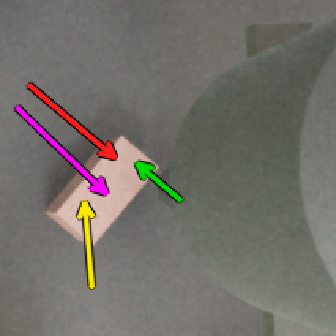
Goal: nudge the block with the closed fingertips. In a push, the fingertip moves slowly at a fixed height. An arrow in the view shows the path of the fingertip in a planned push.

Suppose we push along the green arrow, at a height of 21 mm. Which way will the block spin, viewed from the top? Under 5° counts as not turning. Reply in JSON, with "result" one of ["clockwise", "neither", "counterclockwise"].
{"result": "counterclockwise"}
